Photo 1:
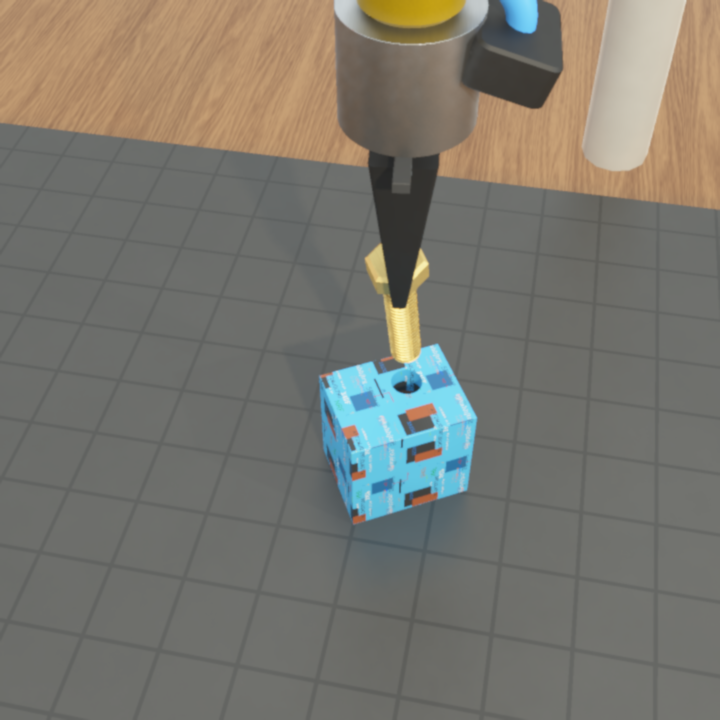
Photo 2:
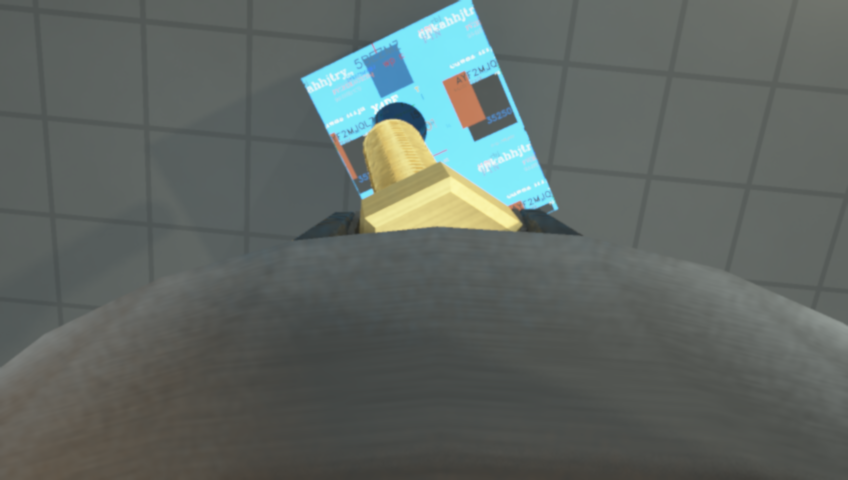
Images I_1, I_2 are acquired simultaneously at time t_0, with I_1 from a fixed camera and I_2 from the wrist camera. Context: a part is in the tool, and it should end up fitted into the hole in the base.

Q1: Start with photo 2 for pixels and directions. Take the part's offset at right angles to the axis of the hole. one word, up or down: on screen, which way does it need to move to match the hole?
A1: up

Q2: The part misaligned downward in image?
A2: Yes

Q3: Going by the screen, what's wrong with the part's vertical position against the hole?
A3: It's low

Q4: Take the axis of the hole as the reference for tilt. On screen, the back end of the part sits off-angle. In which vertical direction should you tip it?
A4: Up

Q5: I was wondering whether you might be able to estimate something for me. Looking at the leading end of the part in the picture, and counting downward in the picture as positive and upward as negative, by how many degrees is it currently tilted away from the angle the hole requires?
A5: -4°

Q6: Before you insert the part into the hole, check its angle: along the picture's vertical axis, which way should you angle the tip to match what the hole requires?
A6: Down

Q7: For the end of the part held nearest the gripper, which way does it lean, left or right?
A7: right

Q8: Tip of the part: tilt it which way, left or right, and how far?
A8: 9° to the right
